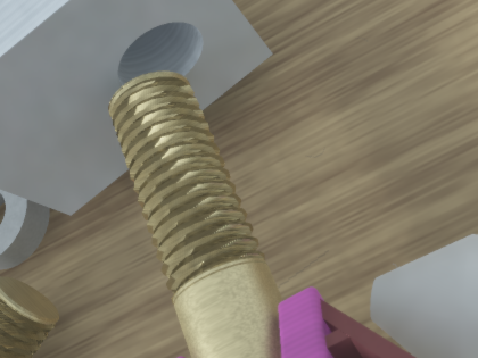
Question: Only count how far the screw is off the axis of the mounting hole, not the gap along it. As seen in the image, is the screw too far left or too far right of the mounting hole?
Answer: Too far left
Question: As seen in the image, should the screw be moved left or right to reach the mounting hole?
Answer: Right
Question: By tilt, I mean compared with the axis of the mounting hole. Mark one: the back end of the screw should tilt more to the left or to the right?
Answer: right
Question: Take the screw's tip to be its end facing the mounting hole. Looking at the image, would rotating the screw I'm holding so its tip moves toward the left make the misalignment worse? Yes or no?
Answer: No
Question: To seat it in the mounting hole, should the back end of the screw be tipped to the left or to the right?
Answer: right
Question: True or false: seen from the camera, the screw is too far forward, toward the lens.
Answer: False
